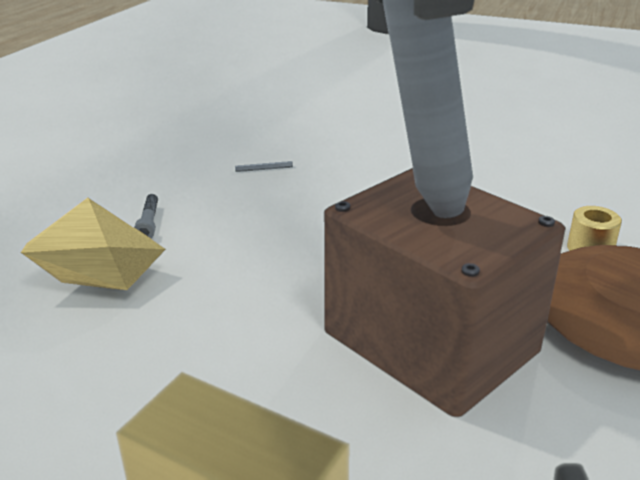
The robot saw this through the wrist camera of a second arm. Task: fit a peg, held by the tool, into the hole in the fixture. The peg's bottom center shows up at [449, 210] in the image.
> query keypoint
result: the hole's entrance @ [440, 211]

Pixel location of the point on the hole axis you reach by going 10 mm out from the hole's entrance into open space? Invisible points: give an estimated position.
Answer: [443, 183]
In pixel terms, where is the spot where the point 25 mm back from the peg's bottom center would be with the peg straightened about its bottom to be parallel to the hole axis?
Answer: [456, 137]
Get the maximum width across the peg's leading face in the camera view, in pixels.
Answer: 30
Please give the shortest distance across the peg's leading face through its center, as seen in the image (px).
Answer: 13
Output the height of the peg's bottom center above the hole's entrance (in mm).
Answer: 4.0
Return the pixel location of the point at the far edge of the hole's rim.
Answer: [442, 197]
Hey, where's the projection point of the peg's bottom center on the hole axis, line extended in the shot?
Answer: [441, 200]
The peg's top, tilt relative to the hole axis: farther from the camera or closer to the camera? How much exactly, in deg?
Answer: 1° farther
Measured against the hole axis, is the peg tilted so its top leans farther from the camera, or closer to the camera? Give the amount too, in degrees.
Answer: 1° farther
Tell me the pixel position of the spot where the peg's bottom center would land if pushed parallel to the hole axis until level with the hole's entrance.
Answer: [447, 221]
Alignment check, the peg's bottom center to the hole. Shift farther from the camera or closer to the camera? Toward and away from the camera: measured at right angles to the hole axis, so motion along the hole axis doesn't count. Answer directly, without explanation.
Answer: farther
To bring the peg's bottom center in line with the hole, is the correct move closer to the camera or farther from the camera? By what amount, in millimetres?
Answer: 6.5 mm farther
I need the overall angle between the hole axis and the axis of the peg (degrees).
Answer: 13
